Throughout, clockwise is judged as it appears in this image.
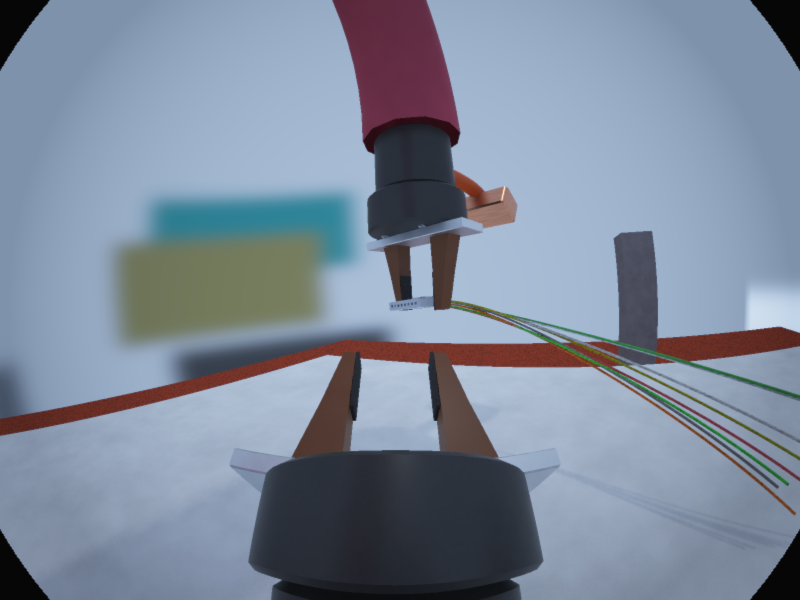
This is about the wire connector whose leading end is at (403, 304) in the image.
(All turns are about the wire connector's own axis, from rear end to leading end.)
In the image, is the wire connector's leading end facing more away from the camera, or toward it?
Toward
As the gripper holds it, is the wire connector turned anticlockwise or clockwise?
Anticlockwise
